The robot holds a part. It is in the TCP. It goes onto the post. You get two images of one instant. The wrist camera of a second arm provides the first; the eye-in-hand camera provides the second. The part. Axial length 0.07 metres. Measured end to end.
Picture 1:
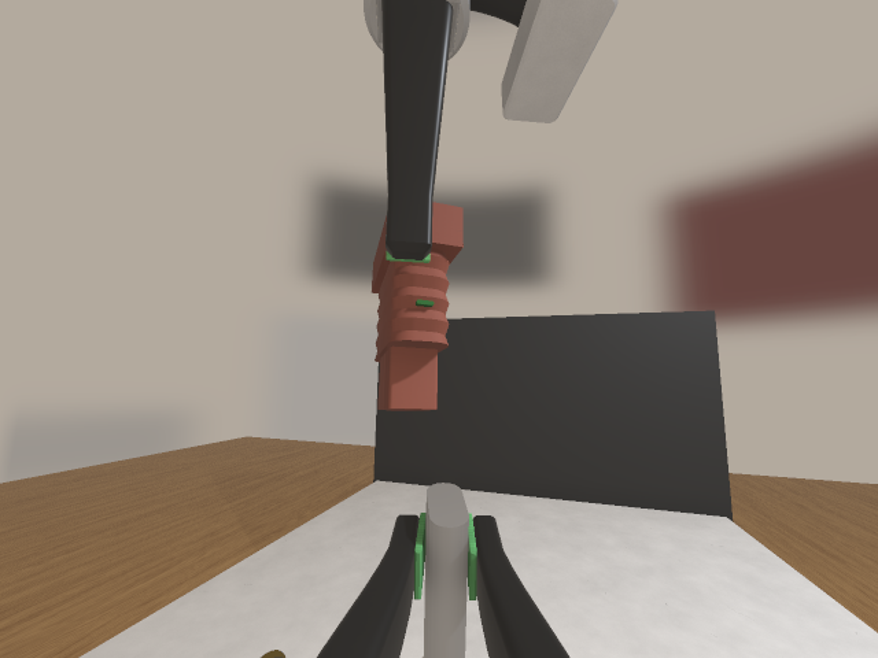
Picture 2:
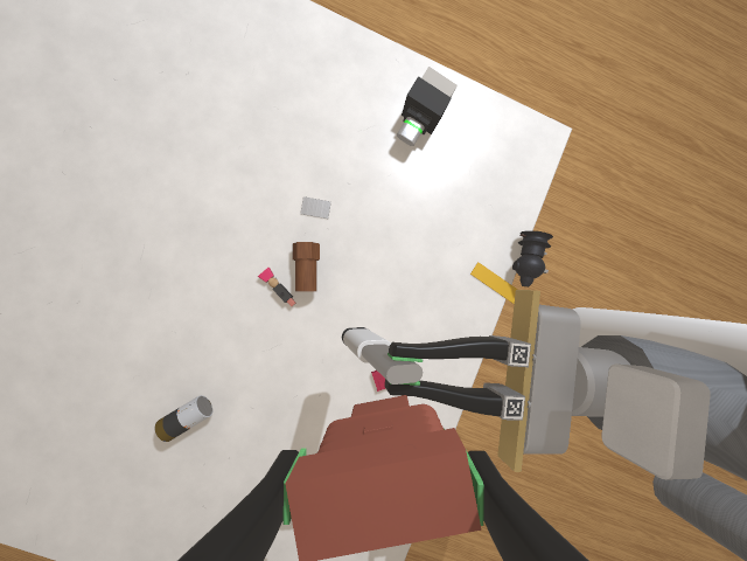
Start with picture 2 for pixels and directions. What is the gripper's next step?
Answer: Swing the part's back end 18° right, pivoting on its leading end. Roll it 11° clockwise, as seen from its back end. Move the part 22.5 mm right and 13.5 mm up in the image. Then guide it straight on.
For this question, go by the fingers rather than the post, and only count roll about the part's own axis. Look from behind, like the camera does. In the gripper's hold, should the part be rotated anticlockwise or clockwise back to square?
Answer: It should be rotated clockwise by 11 degrees.
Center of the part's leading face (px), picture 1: (404, 410)
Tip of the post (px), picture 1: (446, 502)
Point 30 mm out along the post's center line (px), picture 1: (448, 410)
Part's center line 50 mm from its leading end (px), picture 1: (409, 284)
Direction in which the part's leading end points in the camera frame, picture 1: [-0.01, 0.97, -0.23]
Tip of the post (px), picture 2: (405, 374)
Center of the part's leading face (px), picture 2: (382, 414)
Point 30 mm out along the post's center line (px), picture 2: (425, 389)
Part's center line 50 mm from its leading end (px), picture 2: (382, 469)
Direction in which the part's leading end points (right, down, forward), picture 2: [0.01, 0.03, 1.00]
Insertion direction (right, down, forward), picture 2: [-0.30, 0.00, 0.96]
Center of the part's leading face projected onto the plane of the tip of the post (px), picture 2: (371, 399)
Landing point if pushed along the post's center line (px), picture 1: (404, 470)
